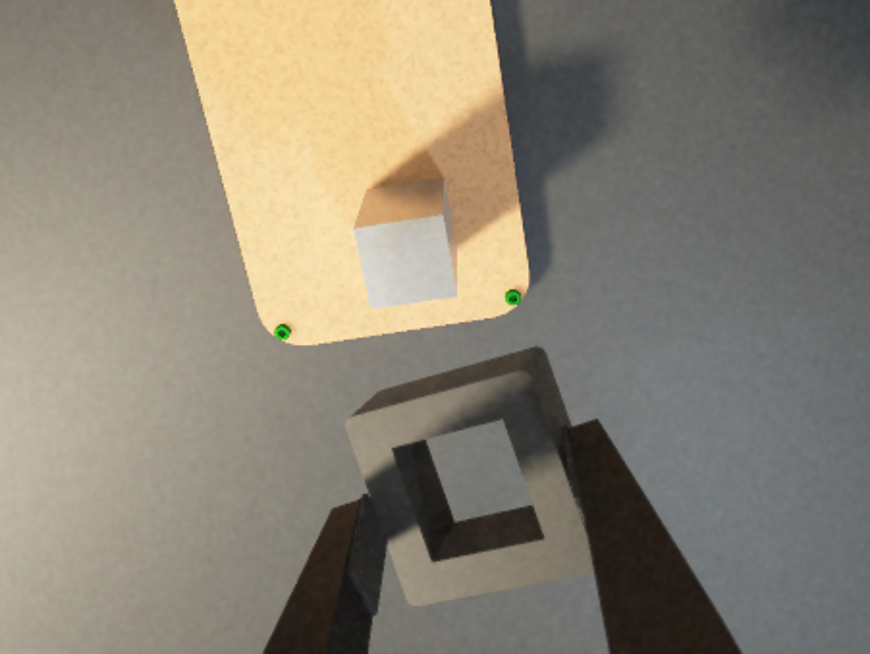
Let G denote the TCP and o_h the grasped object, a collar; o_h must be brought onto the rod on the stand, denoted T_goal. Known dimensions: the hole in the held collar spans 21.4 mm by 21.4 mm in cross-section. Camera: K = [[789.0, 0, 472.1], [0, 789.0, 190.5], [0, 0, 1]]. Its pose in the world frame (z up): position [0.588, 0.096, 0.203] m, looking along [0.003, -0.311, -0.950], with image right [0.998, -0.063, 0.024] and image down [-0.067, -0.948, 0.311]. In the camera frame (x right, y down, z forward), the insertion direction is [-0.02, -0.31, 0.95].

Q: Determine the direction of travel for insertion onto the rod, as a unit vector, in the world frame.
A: [0.00, 0.00, -1.00]

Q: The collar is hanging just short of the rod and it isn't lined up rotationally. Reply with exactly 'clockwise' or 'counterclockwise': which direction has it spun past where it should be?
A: counterclockwise

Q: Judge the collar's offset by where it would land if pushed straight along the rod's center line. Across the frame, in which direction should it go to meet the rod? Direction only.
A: left

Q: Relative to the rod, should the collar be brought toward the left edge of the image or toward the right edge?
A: It should be brought toward the left edge.

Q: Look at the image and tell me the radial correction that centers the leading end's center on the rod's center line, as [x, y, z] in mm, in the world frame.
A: [-15.6, 22.7, 0.0]

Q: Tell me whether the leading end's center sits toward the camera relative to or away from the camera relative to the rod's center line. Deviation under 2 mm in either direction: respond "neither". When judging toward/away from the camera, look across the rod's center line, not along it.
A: Away

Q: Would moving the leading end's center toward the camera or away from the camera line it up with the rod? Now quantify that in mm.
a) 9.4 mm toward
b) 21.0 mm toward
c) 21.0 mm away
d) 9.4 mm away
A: b

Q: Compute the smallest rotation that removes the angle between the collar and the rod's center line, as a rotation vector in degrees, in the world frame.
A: [13, 16, 0]

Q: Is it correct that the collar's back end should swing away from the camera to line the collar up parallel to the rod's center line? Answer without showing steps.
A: Yes

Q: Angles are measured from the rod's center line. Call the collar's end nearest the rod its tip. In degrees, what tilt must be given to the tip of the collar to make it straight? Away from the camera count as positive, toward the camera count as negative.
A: -12°
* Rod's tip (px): (406, 263)
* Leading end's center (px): (486, 457)
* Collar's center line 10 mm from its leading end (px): (472, 481)
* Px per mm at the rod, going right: 4.3
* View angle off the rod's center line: 24°
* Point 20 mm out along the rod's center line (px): (400, 301)
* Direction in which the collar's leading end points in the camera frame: [0.26, -0.10, 0.96]
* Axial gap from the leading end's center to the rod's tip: 42.5 mm
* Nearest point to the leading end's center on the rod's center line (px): (392, 357)
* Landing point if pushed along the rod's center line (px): (479, 345)
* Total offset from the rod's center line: 27.5 mm
